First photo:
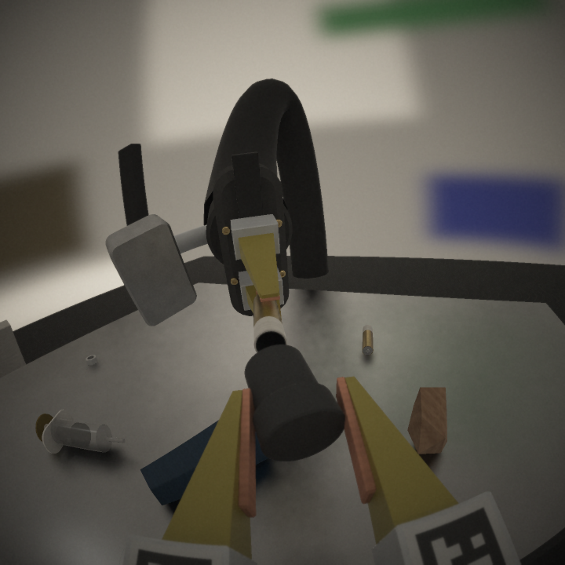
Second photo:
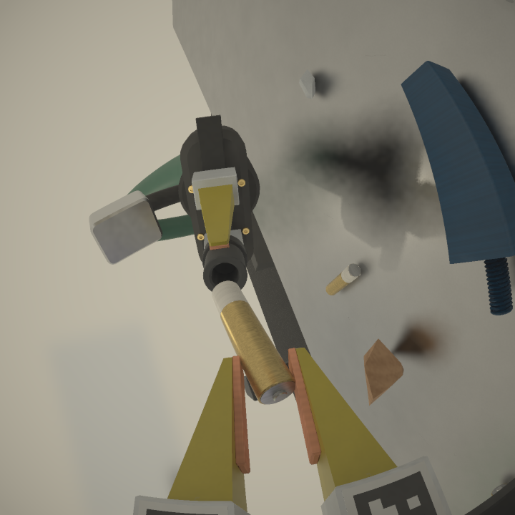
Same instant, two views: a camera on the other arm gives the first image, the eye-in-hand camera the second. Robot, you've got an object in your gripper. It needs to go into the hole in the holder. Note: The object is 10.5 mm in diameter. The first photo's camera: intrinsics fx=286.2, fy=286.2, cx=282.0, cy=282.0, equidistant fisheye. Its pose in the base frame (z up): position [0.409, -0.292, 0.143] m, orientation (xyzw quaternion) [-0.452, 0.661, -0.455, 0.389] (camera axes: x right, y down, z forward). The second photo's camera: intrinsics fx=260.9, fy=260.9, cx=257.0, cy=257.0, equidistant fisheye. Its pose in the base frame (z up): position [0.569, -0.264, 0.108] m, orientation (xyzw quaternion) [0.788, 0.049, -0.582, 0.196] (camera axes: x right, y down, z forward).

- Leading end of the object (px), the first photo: (270, 345)
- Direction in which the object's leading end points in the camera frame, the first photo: [0.10, 0.23, -0.97]
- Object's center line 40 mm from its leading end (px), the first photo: (265, 305)
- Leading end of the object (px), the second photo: (225, 292)
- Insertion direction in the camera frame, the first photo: [0.30, 0.43, -0.85]
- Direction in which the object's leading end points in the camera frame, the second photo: [-0.38, -0.46, 0.80]
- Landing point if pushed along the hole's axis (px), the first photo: (280, 365)
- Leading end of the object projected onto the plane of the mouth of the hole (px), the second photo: (225, 280)

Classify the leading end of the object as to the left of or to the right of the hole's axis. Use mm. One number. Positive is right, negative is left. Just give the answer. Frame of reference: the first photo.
2

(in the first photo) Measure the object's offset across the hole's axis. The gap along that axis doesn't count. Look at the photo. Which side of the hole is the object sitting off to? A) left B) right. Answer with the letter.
B
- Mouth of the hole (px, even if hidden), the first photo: (274, 367)
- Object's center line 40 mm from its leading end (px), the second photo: (271, 381)

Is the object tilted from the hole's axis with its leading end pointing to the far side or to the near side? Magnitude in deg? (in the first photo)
Near side, 16 degrees

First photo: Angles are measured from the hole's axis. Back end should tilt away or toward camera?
toward
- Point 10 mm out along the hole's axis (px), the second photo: (225, 288)

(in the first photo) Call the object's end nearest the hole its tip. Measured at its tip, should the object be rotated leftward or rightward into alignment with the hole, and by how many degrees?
Rightward, 7°

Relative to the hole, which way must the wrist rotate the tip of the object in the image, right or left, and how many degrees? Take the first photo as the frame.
Right, 7 degrees
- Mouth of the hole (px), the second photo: (225, 276)
